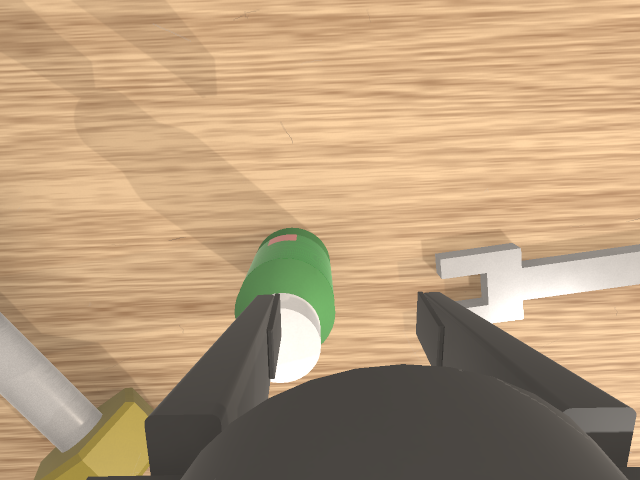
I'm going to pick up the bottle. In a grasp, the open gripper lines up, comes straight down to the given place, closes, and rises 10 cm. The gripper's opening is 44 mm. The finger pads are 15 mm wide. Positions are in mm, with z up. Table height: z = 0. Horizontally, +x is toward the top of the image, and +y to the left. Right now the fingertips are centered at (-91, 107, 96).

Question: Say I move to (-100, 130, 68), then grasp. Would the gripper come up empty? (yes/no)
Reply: no

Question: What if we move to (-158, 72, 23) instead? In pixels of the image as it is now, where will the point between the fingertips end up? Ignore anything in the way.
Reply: (402, 376)

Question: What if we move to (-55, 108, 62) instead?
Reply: (340, 188)

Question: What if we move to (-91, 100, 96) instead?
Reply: (369, 313)

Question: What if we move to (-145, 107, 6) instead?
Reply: (335, 338)

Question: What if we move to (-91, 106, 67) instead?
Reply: (344, 283)

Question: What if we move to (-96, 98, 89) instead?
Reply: (373, 320)

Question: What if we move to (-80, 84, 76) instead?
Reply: (406, 263)

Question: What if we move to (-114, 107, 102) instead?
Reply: (348, 387)
